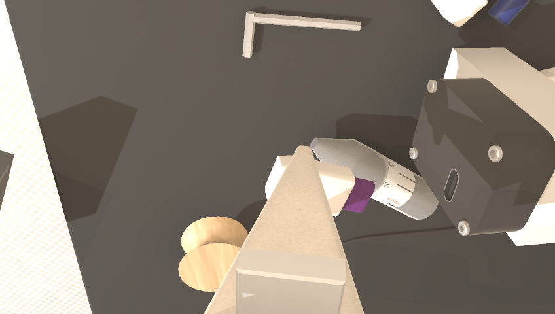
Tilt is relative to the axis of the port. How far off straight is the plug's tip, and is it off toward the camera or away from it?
12°, away from the camera
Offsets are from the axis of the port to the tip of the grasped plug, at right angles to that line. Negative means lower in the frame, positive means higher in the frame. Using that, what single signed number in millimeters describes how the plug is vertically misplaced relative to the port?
-2.6 mm
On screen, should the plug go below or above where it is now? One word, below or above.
above
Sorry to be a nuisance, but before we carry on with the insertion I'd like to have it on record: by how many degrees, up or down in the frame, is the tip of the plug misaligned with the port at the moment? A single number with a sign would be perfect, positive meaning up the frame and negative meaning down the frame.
-14°
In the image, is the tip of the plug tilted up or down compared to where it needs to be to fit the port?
down
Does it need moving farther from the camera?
Yes.
